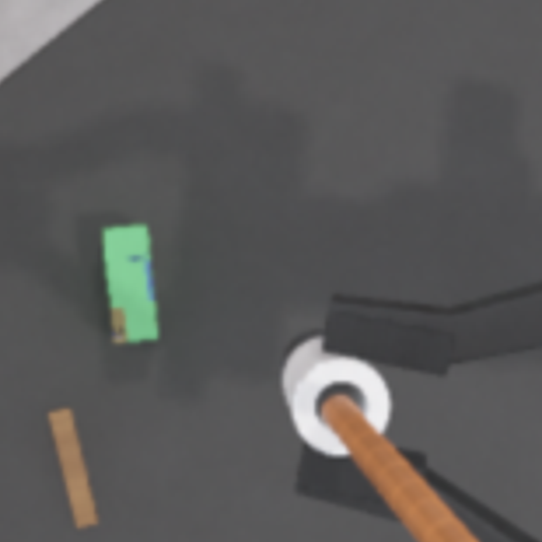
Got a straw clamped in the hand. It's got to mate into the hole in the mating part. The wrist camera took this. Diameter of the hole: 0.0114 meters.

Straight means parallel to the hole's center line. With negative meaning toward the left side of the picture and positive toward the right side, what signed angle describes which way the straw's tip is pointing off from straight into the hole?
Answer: -6°

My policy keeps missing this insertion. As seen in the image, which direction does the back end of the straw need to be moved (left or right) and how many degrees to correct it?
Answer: Left, 6 degrees

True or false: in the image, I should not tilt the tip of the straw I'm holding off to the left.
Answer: True

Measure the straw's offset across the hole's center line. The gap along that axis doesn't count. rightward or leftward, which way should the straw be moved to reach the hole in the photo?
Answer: rightward

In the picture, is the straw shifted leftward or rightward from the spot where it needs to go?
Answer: It's shifted leftward.

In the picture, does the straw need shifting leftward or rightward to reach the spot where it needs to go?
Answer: It needs shifting rightward.

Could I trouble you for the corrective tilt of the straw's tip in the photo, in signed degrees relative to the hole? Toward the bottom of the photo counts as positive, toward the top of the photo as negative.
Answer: +3°

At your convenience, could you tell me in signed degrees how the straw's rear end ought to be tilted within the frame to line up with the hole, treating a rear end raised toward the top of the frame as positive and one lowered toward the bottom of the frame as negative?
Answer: +3°
